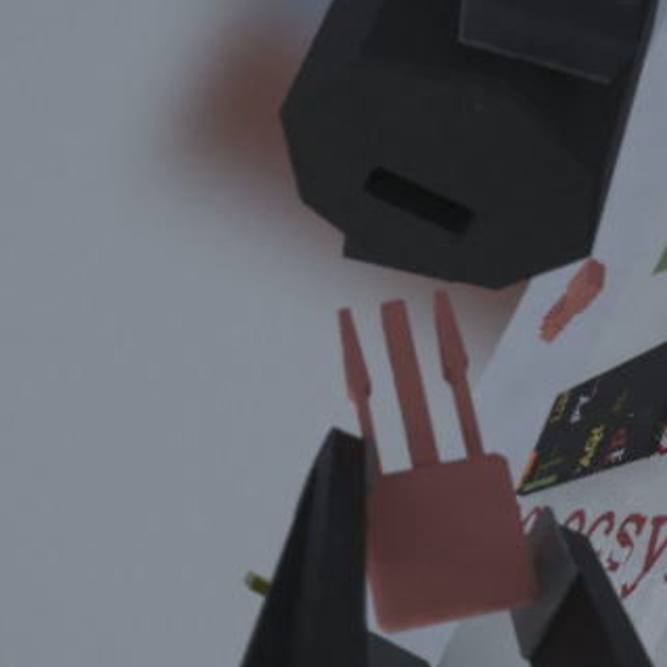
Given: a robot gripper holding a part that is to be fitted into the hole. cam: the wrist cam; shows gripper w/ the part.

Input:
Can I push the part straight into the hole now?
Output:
No. Swing the part's tail end 30 deg left and 5 deg toward the camera, pivoting on its tip. Twist it 18 deg clockwise, as seen from its tail end. Shift the part 2 mm left and 6 mm away from the camera. Then slide it straight in.
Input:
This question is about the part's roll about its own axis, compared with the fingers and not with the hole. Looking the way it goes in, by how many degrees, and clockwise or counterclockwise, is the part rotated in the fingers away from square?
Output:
It's rotated 18° counterclockwise away from square.
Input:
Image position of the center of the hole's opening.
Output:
(420, 201)
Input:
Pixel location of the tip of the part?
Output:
(392, 308)
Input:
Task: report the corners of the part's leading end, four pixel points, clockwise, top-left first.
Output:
(337, 309), (446, 288), (444, 307), (340, 327)
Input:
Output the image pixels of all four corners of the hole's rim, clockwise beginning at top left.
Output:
(374, 164), (481, 213), (463, 237), (360, 190)
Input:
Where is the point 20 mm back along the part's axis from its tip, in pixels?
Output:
(420, 440)
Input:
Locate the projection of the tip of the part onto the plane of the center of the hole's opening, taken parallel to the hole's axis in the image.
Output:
(438, 184)
